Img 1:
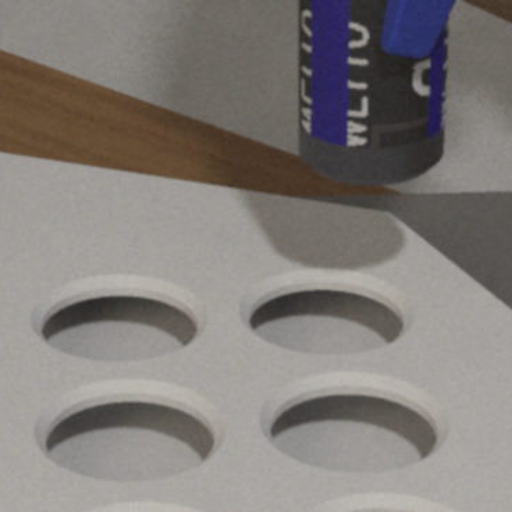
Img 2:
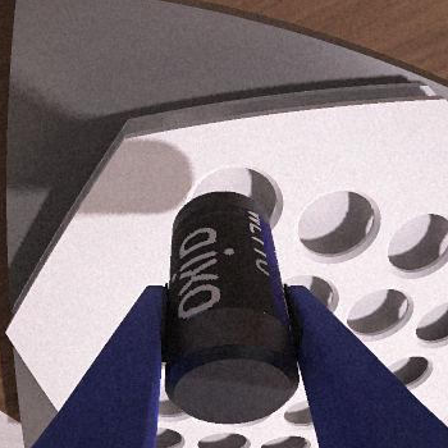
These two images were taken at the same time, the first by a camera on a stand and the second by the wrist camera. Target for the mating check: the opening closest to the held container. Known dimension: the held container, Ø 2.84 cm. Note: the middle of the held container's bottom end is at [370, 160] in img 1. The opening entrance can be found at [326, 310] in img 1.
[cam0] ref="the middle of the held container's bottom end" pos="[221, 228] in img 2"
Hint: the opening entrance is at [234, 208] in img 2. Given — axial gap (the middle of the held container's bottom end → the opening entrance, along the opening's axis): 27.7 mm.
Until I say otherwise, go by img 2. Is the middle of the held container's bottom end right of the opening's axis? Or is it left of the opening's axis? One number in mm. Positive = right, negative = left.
-5

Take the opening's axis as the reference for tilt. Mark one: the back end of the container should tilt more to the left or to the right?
right

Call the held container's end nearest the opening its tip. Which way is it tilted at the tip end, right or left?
right

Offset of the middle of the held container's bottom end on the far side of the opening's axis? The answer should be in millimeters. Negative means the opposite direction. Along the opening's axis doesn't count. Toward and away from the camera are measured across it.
-12

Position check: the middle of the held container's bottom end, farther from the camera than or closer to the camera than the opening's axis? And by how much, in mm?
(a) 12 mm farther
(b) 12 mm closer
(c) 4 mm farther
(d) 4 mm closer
b
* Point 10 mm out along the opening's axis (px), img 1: [328, 265]
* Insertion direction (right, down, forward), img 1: [-0.02, 0.82, 0.57]
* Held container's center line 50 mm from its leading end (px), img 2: [231, 367]
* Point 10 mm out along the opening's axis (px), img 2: [238, 224]
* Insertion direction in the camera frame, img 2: [-0.04, -0.68, 0.73]
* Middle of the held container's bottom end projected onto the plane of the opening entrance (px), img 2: [213, 181]
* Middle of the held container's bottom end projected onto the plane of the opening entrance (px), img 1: [363, 284]

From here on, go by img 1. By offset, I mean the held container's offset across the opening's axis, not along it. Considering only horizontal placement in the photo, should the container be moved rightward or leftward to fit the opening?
It should be moved leftward.

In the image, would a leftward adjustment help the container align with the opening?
Yes
